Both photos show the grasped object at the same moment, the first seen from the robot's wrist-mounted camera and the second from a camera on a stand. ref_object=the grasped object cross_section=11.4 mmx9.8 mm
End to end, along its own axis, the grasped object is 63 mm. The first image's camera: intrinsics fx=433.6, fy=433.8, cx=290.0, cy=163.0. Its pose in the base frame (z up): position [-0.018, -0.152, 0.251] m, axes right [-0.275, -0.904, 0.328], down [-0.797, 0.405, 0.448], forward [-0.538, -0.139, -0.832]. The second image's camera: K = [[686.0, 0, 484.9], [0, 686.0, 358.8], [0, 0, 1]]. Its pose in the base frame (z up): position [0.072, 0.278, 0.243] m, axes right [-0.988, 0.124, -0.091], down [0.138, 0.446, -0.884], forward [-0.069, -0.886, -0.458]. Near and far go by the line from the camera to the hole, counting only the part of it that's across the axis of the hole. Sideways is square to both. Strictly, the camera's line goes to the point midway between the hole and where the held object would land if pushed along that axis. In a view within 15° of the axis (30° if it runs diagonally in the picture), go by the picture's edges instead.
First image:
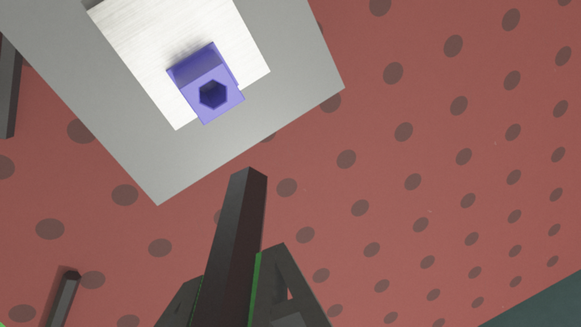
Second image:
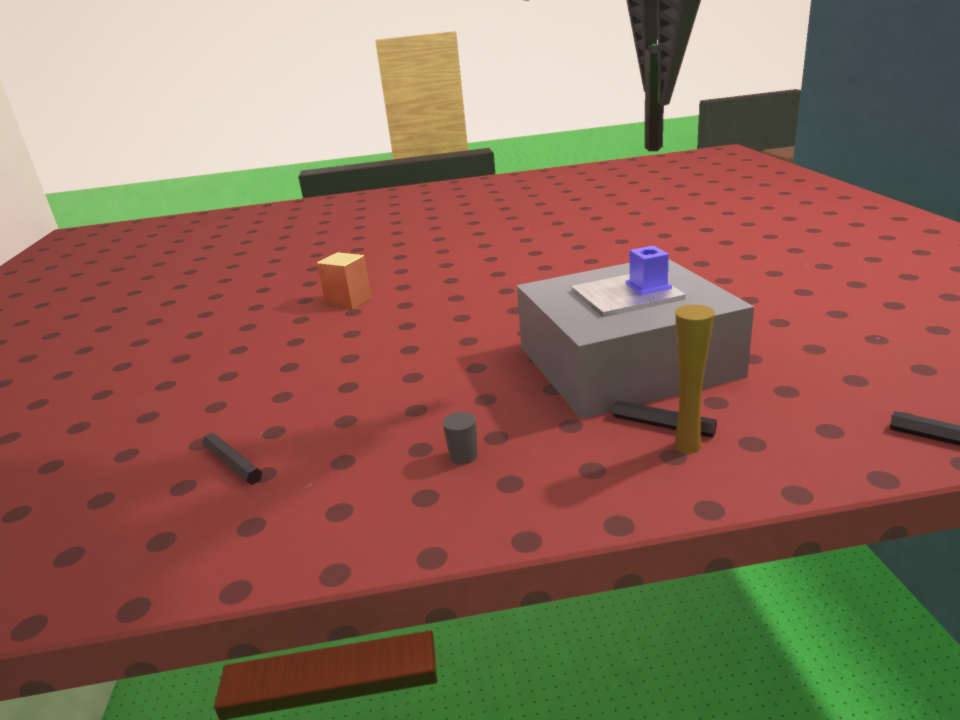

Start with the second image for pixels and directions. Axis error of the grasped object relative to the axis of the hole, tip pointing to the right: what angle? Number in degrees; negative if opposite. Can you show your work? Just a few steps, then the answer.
Tip at (653, 147)
50 mm back along its center line: (654, 70)
If it were straight, that would be at (655, 62)
The difference has a component of 0.3 px to the left
At about 1.74 px/mm, that's 0.3 / 1.74 = 0.2 mm
Its rear end leans asin(0.2 / 50) = 0° that way
So: 0
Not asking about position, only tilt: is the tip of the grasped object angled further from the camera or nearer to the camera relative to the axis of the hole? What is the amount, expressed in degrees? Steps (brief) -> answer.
If it were straight, the grasped object would be seen about 79° from end-on
It's seen about 59° from end-on
Its rear end leans 79 - 59 = 20° nearer to the camera, so its tip points further from the camera
So: further, 20 deg
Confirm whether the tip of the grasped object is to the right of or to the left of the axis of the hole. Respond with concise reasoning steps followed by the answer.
Tip at (653, 147), hole at (648, 251)
Gap along the axis ≈ 70.3 mm
Pushed straight in, it lands at (651, 253)
Its miss has a component of 2.6 px to the right
Scale that way ≈ 1.5 px/mm
Offset = 2.6 / 1.5 = 1.7 mm
So: right
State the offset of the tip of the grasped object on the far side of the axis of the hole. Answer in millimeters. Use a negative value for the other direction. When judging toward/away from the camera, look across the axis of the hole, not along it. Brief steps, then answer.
The second image: tip at (653, 147), hole at (648, 251)
The first image: tip at (249, 184), hole at (213, 94)
Let g be the gap along the axis, d the offset away from the second image's camera, and s the offset to the right in the second image
s ≈ 1.7 mm
In the second image it looks 65.4 mm out along the axis: 0.94 g + 0.33 d = 65.4
In the first image it looks -3.5 mm across the axis (right is positive): 0.9 d - 0.44 s = -3.5
Solving: g = 70.6 mm, d = -3.1 mm
So: -3.1
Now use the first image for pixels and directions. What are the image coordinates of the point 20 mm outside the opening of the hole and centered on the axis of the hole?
(223, 111)
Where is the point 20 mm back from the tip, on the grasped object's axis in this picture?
(241, 227)
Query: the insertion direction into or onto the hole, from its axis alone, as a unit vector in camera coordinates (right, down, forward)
[-0.33, -0.45, 0.83]
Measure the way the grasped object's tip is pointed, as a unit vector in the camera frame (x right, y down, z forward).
[0.01, -0.46, 0.89]
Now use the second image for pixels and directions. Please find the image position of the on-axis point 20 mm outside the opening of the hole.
(649, 223)
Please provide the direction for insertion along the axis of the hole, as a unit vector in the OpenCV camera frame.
[0.09, 0.88, 0.46]
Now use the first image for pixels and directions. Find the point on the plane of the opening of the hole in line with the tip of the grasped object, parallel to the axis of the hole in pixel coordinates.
(205, 99)
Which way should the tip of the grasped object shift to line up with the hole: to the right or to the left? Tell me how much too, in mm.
right, 3.5 mm
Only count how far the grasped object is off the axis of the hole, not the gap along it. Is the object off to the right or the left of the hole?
It's off to the left.
